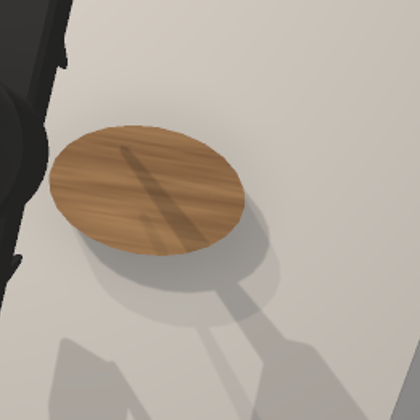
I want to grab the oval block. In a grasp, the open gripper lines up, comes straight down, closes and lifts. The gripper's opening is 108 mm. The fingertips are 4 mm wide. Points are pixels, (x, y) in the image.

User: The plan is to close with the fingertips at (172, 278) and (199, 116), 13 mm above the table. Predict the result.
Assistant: It's held firmly, and lifts cleanly.
